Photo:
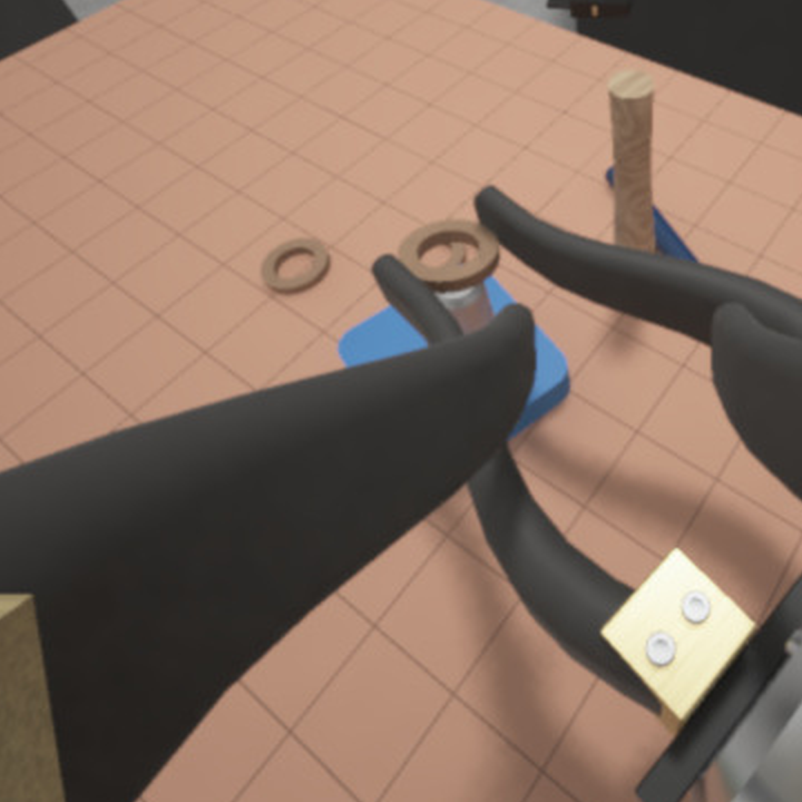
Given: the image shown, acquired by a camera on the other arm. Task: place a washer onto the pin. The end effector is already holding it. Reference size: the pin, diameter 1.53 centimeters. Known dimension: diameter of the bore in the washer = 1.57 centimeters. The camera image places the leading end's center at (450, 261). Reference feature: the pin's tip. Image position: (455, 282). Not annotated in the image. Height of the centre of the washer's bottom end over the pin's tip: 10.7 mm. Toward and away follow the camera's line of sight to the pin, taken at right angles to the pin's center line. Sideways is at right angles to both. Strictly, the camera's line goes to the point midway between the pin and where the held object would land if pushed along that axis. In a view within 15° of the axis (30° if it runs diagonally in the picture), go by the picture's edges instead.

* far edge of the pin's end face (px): (449, 267)
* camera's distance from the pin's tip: 19.3 cm
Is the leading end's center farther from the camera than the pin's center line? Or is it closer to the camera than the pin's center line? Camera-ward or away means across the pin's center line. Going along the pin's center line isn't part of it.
closer
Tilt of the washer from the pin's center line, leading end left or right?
left
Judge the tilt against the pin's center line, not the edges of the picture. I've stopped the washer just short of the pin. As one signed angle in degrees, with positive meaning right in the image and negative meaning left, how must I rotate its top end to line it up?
-7°
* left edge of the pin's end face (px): (435, 289)
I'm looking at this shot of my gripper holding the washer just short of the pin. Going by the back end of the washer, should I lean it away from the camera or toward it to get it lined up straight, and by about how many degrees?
Toward the camera, 9°
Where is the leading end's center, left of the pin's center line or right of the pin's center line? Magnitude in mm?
right, 0.8 mm
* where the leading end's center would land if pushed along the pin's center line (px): (459, 286)
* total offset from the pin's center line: 2.0 mm
